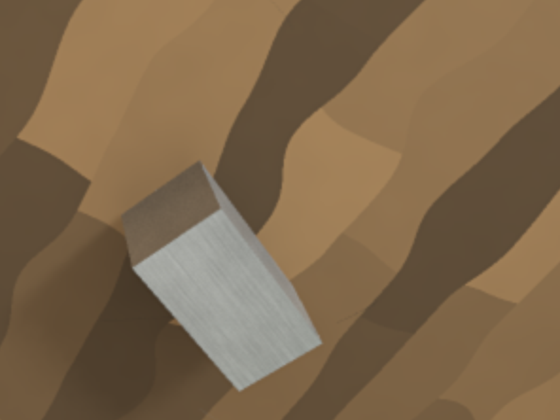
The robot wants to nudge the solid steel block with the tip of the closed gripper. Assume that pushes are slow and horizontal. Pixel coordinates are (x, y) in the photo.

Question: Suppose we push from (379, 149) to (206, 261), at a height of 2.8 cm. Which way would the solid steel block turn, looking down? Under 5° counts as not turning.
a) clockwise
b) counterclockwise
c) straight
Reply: b
